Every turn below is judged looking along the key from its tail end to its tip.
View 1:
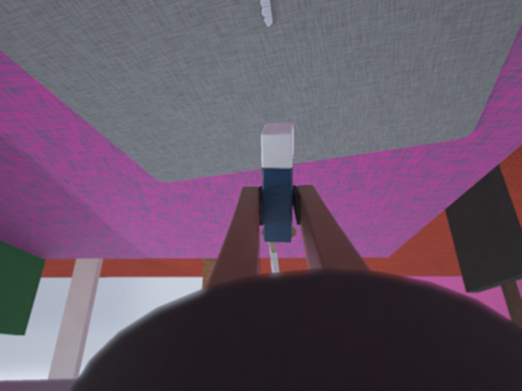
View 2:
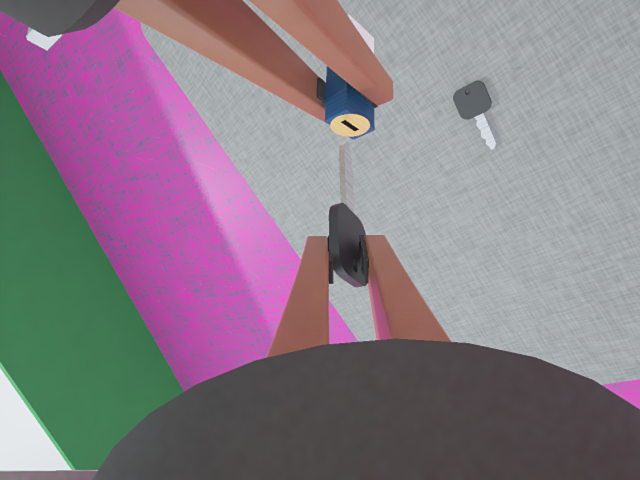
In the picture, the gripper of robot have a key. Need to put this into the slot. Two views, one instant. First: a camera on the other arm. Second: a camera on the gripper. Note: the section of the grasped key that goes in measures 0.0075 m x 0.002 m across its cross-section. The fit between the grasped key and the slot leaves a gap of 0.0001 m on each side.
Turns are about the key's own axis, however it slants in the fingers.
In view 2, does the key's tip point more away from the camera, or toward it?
away
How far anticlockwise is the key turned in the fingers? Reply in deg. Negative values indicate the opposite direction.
26
